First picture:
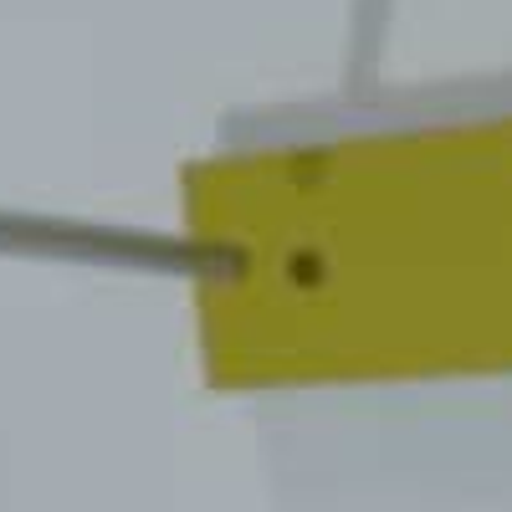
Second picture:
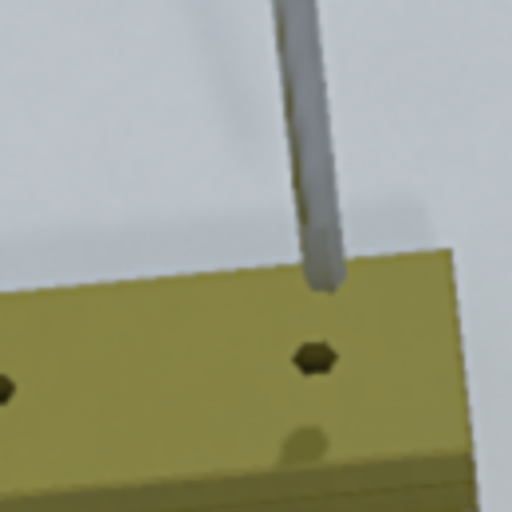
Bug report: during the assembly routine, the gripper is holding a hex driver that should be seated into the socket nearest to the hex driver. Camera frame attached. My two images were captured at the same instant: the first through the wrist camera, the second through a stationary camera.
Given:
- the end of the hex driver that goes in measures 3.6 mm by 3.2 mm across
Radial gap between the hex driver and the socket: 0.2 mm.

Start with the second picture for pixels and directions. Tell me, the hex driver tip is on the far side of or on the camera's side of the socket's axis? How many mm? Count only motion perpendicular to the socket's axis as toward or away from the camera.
2 mm to the camera's side
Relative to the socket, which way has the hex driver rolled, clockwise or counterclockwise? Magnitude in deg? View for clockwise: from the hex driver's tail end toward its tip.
Hard to tell from this view: somewhere between 20° clockwise and 9° counterclockwise. I'd look again from closer, or from another side.
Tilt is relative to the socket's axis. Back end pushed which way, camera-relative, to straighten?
Away from the camera.
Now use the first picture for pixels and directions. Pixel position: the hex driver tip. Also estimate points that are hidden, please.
(235, 263)
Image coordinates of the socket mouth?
(306, 268)
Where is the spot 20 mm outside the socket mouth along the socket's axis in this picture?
(212, 284)
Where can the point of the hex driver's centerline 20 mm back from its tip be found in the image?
(129, 248)
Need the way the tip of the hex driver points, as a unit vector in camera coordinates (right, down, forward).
[0.59, 0.12, 0.80]
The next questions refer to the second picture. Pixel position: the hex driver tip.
(325, 277)
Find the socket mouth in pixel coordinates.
(315, 358)
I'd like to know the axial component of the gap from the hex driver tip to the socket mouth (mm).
12
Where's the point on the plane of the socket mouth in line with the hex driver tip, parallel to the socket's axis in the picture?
(334, 370)
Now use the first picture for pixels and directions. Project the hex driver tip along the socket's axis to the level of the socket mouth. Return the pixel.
(289, 254)
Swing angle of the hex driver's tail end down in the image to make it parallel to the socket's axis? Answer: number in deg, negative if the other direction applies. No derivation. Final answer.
7
